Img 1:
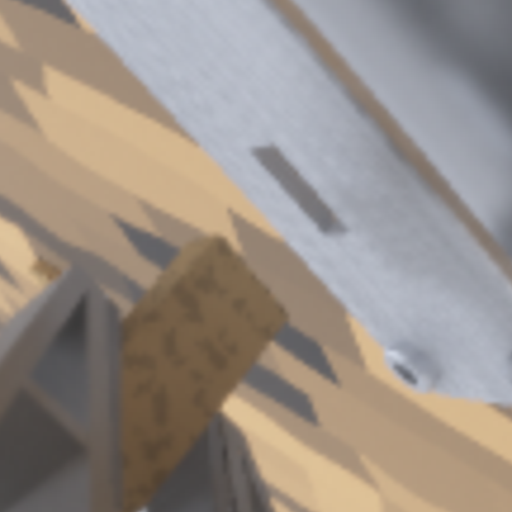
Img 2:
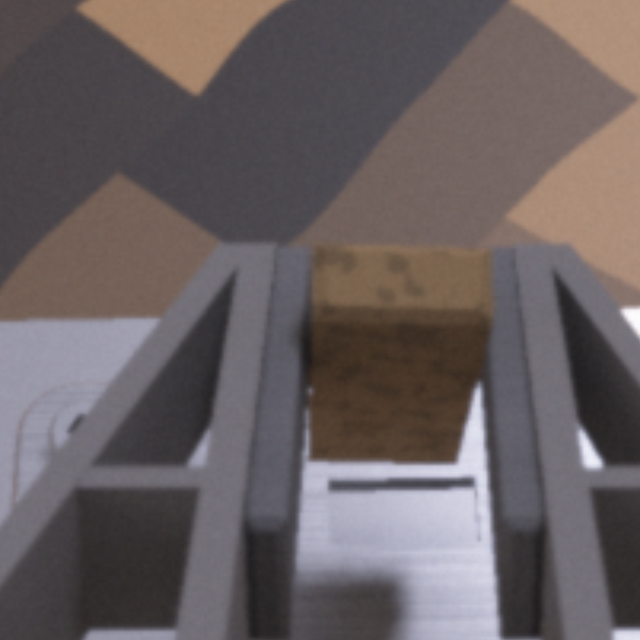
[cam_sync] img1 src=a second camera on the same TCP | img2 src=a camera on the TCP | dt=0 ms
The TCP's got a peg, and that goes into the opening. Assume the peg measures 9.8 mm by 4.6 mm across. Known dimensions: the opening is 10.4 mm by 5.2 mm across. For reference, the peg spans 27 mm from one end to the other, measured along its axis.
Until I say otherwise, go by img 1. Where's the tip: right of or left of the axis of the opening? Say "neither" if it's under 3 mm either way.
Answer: neither

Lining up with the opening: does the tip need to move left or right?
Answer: left

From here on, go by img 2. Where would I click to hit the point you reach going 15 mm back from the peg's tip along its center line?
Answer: [393, 355]

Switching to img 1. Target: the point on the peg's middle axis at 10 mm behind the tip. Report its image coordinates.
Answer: [176, 356]

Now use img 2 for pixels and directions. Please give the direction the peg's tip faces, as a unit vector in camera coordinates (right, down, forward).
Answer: [-0.05, 0.34, 0.94]

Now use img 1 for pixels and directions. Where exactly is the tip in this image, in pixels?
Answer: [242, 274]

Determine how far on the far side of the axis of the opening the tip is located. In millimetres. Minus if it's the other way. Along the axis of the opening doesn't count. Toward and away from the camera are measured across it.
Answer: 1

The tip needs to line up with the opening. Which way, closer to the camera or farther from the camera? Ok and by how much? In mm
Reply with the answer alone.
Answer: 1 mm closer

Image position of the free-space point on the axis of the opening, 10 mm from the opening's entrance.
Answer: [224, 273]

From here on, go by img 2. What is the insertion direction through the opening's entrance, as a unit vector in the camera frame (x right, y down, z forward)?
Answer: [-0.02, 0.55, 0.83]

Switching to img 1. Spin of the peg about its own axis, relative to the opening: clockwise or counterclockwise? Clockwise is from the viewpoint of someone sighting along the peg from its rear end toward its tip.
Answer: clockwise

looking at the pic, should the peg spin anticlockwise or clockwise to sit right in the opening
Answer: anticlockwise

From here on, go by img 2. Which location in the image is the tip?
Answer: [382, 433]

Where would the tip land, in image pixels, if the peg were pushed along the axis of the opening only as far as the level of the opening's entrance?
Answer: [380, 498]

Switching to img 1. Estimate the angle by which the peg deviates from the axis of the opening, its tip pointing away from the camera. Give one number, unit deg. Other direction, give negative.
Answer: 13

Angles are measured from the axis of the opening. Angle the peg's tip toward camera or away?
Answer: toward

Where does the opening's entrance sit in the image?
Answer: [299, 190]

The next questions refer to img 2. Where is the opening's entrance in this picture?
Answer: [403, 510]

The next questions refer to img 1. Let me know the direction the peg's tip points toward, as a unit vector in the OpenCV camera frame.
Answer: [0.57, -0.70, 0.44]

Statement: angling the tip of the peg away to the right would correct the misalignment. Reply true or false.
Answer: true

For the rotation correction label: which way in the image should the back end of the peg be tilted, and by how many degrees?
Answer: Left, 3°

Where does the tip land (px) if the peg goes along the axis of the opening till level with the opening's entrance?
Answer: [305, 204]

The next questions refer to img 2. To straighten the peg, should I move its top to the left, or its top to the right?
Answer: Top to the left

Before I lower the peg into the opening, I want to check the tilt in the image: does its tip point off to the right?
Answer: No
